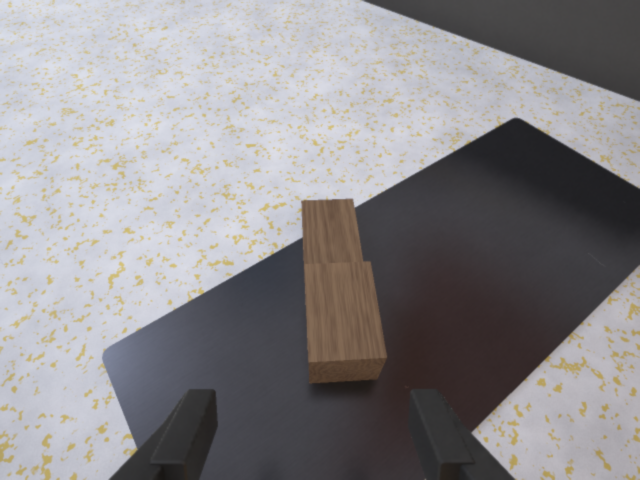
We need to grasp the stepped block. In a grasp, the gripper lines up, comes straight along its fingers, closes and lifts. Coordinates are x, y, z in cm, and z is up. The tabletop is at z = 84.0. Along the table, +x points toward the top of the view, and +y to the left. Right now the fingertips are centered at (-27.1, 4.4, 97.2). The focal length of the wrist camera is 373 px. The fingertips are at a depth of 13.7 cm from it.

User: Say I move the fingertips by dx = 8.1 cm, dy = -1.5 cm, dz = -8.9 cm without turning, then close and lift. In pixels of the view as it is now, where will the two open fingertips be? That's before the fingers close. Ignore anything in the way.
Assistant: (285, 313) and (387, 313)

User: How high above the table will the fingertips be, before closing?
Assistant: 4.2 cm

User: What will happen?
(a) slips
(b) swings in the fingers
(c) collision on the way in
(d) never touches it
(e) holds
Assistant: e

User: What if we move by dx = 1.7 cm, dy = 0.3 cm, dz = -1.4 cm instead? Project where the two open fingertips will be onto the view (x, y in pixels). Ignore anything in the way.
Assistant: (222, 372) and (388, 372)

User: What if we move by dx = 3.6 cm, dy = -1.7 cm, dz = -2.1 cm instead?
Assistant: (274, 337) and (423, 337)

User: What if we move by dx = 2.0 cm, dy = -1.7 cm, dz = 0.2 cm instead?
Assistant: (266, 351) and (444, 352)

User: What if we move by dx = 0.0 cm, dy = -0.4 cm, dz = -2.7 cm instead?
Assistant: (240, 423) and (405, 423)

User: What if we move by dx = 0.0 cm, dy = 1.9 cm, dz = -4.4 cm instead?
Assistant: (194, 430) and (346, 430)

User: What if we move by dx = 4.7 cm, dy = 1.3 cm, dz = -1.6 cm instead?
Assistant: (212, 310) and (360, 310)

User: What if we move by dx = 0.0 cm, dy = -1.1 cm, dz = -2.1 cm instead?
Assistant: (255, 420) and (425, 420)
